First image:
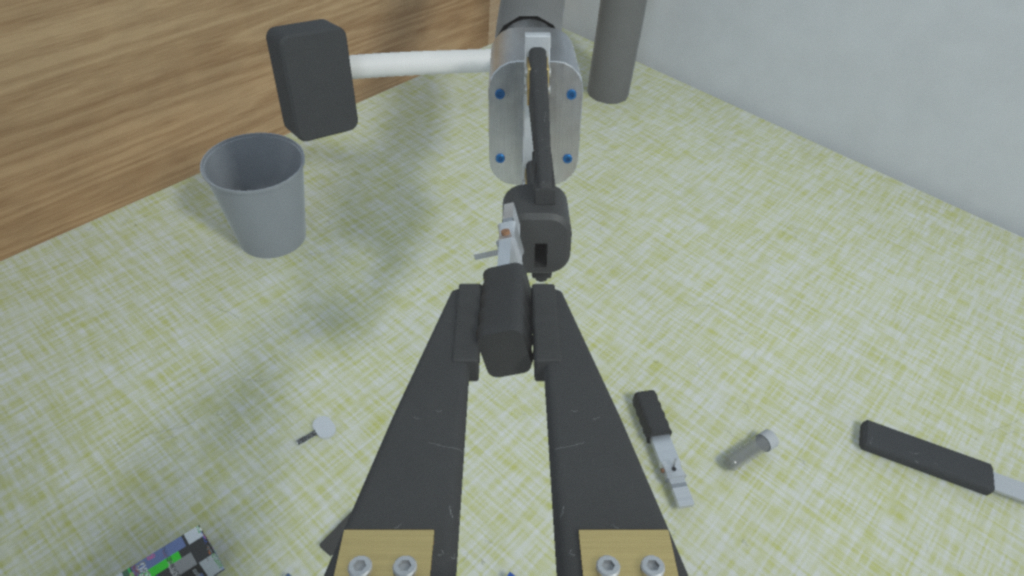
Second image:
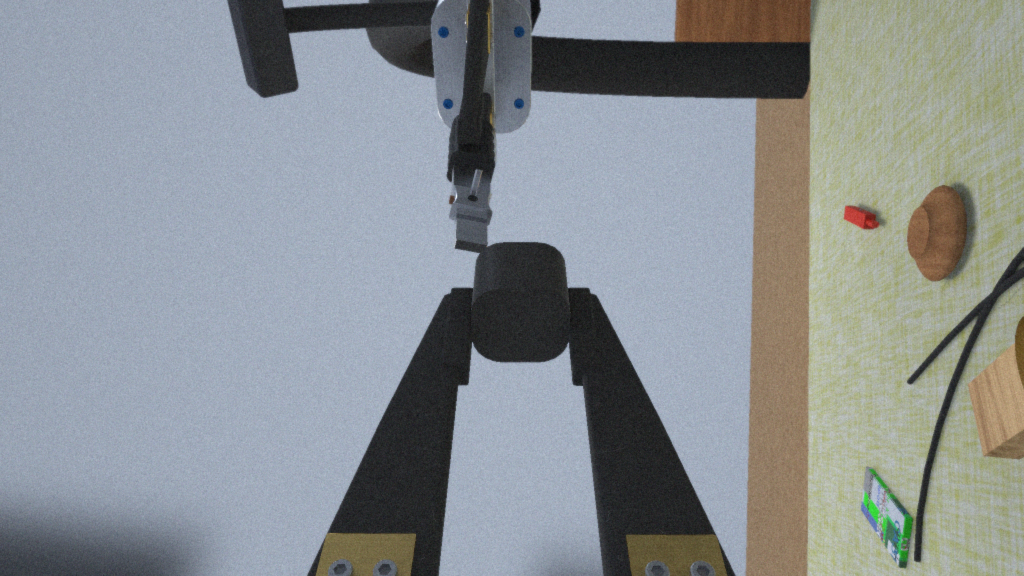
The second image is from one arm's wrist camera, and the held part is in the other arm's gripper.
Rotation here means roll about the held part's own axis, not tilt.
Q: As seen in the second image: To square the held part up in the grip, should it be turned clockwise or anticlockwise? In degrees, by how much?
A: Anticlockwise, 14.9°

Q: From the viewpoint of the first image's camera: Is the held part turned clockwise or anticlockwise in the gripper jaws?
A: Anticlockwise

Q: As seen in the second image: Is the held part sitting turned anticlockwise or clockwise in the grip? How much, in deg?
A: Clockwise, 14.9°

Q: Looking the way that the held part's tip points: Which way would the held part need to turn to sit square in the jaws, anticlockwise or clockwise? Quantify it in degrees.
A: Clockwise, 14.9°
